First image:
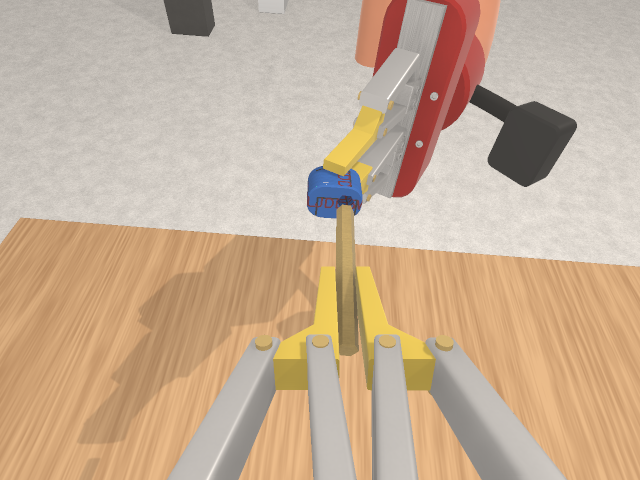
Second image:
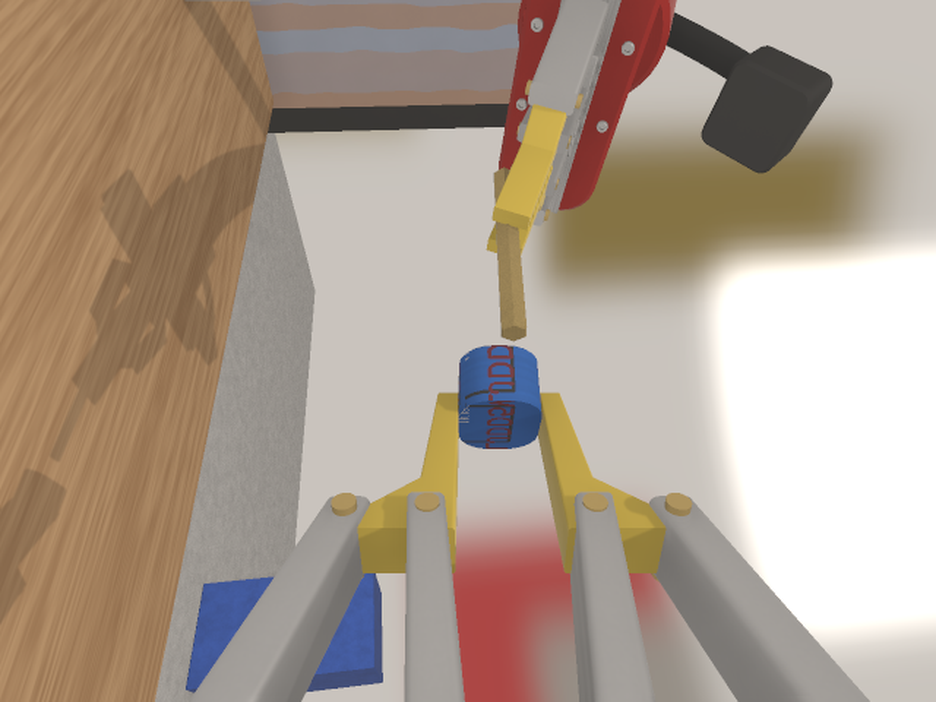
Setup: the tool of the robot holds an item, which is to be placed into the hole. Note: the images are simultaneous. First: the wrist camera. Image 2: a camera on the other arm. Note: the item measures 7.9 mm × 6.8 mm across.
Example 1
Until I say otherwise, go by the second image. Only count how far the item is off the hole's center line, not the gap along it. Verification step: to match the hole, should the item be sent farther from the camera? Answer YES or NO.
NO
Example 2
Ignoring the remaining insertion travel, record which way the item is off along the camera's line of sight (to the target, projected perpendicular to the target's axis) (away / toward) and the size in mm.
Away, 1.5 mm
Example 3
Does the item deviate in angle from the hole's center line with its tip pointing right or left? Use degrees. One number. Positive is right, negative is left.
0
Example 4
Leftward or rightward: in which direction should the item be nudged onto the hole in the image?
Leftward
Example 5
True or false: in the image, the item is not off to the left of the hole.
True
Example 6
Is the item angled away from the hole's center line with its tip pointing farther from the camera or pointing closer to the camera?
Closer
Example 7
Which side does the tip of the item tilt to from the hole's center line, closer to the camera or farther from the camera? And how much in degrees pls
Closer, 3°
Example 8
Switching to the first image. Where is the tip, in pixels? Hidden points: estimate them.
[345, 210]
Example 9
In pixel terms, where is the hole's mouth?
[345, 201]
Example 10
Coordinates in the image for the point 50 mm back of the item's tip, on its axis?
[346, 300]
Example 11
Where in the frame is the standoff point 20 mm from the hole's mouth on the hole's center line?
[348, 230]
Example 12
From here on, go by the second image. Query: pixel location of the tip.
[513, 333]
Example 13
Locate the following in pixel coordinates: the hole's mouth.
[504, 362]
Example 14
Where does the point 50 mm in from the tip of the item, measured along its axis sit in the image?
[506, 213]
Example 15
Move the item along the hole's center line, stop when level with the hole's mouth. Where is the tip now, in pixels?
[515, 364]
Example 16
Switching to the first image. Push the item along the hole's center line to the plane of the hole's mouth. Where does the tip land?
[343, 196]
